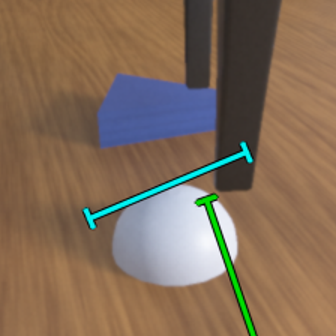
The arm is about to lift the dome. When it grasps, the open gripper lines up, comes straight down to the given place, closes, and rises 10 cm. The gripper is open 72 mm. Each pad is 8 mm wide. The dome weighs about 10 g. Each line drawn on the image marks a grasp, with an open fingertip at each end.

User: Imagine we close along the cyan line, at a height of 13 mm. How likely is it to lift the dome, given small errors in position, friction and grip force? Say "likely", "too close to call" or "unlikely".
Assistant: unlikely
